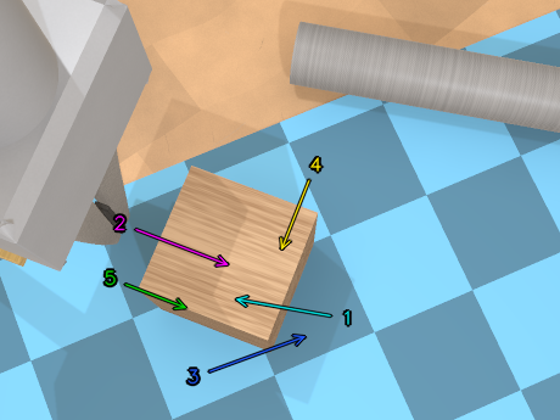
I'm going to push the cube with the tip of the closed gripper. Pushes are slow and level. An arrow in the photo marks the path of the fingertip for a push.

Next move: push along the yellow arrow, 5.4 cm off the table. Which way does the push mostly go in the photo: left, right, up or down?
down

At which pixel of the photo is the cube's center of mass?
(233, 264)

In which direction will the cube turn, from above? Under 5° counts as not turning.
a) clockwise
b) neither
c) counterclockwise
a
